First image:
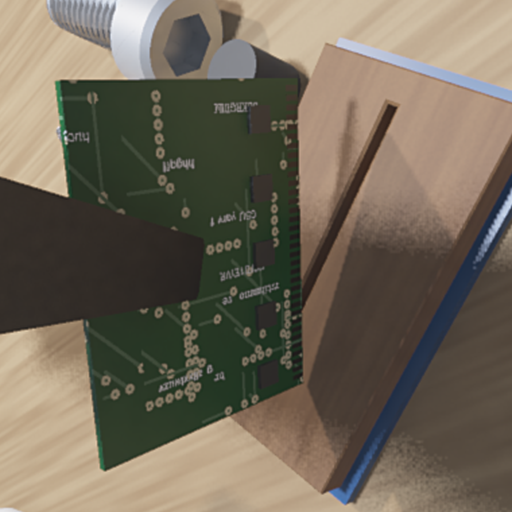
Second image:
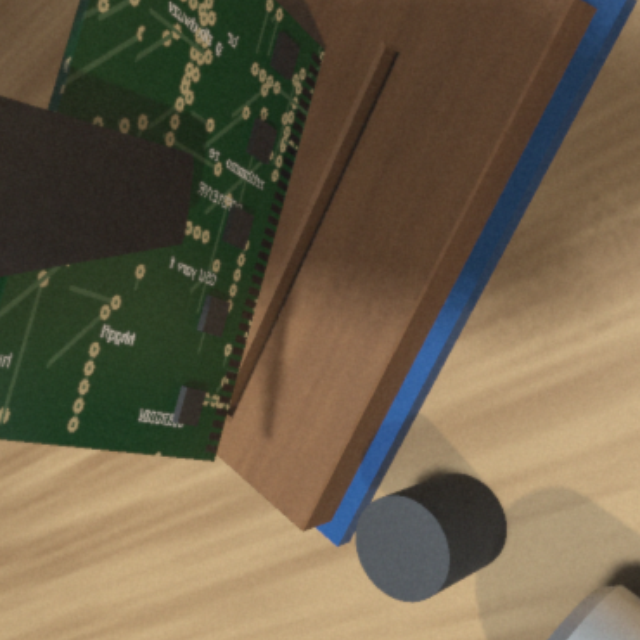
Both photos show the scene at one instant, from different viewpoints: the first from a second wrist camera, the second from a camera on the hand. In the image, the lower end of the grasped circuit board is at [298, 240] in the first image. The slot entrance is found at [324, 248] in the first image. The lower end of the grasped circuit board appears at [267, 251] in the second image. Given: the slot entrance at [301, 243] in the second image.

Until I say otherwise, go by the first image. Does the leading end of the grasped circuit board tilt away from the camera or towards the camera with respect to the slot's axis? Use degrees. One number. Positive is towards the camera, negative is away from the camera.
7
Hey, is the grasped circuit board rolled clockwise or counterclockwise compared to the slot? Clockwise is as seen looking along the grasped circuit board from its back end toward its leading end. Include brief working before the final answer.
Across its leading end, its midline runs from [295, 85] to [301, 376]
Matched to the slot, that would run from [338, 90] to [267, 358]
So it's rolled about 20° counterclockwise
=> Counterclockwise
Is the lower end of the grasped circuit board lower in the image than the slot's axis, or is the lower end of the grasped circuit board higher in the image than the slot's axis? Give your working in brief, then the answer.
Leading end at [298, 240], slot at [324, 248]
Gap along the axis ≈ 10.6 mm
Pushed straight in, it lands at [322, 243]
Its miss has a component of 5.1 px up in the image
Scale that way ≈ 4.16 px/mm
Offset = 5.1 / 4.16 = 1.2 mm
=> Higher
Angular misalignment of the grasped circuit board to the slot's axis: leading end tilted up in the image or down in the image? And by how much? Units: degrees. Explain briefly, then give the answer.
Leading end at [298, 240]
20 mm back along its center line: [235, 255]
If it were straight, that would be at [245, 232]
The difference has a component of 24.2 px down in the image
At about 4.81 px/mm, that's 24.2 / 4.81 = 5.0 mm
Its back end leans asin(5.0 / 20) = 14° that way, so its leading end points up in the image
=> Up, 14°
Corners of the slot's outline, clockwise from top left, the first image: [386, 104], [396, 107], [270, 375], [262, 369]
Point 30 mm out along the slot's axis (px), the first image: [249, 238]
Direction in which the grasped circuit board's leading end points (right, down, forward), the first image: [0.76, -0.23, 0.62]
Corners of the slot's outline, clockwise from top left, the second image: [382, 47], [395, 54], [230, 416], [220, 408]
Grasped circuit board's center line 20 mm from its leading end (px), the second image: [206, 219]
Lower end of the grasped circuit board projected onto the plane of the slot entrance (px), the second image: [304, 251]
